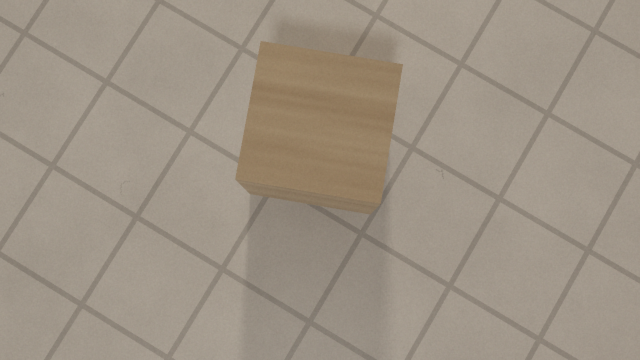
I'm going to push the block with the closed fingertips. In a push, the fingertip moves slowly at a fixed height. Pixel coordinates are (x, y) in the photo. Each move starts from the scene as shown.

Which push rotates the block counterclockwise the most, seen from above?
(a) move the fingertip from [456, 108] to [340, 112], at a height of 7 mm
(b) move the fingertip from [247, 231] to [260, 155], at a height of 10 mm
(a)

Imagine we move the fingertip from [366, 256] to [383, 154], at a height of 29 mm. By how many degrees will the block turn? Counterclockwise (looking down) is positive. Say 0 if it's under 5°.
31

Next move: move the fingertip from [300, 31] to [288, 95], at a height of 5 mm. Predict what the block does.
It slides, and turns counterclockwise by about 15° (seen from above).
